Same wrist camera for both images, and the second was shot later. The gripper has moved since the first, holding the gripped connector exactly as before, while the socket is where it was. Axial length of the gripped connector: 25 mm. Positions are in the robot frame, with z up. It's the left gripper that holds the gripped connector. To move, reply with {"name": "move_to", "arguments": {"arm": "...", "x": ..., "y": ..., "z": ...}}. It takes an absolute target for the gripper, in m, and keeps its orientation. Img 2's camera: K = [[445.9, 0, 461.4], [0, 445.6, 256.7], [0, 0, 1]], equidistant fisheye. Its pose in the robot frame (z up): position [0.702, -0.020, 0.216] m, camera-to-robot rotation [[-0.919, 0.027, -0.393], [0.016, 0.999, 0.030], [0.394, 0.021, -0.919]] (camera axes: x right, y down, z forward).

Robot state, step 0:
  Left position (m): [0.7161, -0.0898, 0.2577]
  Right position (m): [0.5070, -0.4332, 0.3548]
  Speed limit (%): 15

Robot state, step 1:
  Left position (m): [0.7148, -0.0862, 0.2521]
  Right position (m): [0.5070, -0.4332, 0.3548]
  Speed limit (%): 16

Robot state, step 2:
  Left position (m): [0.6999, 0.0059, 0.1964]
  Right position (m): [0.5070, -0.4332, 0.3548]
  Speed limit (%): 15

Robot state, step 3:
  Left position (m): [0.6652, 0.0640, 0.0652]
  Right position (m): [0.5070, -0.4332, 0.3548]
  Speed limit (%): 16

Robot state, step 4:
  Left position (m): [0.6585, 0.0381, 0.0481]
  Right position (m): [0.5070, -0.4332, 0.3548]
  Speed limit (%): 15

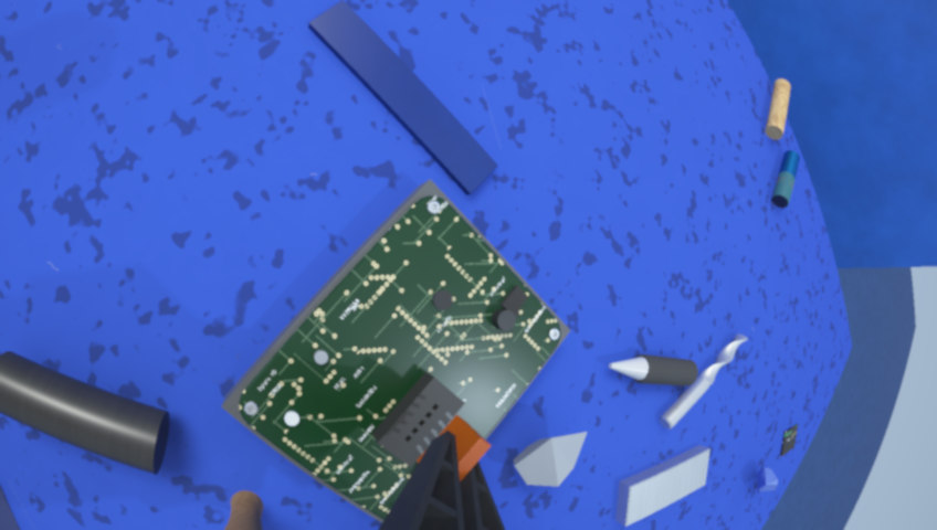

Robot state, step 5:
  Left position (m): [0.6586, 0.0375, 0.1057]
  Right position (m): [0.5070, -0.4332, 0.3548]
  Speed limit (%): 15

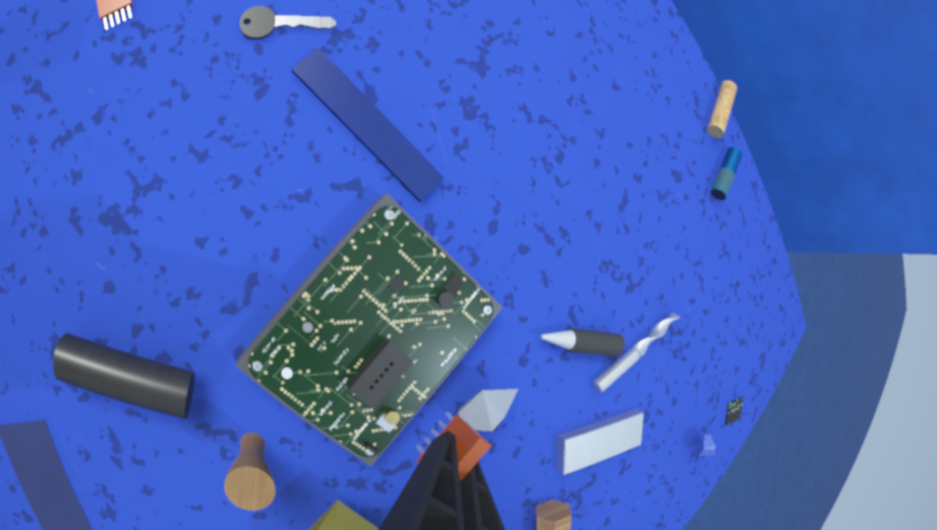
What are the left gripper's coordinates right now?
[0.6586, 0.0375, 0.1057]
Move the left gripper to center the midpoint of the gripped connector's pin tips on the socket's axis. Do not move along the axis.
{"name": "move_to", "arguments": {"arm": "left", "x": 0.6594, "y": 0.0379, "z": 0.1057}}
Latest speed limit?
15%
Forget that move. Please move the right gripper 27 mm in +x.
{"name": "move_to", "arguments": {"arm": "right", "x": 0.5340, "y": -0.4332, "z": 0.3548}}
